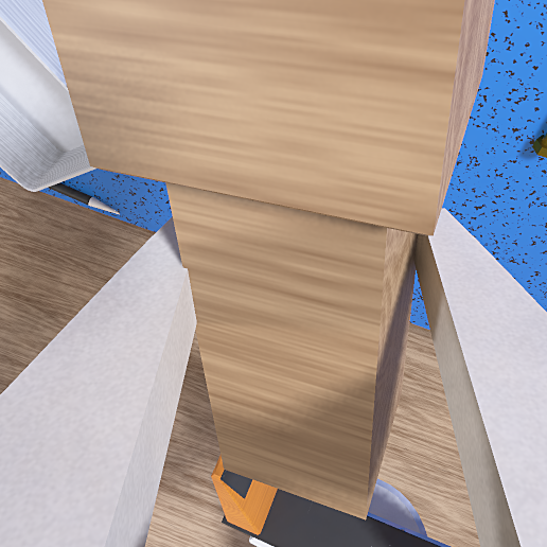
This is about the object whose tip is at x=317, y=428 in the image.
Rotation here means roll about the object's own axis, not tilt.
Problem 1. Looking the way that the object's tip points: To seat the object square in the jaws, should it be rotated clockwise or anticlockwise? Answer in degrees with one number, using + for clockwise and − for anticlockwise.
-20.1
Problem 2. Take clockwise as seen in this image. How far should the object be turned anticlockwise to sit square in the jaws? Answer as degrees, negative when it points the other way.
20.1
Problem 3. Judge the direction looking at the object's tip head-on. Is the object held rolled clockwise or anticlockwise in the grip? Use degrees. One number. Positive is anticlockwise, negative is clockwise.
20.1
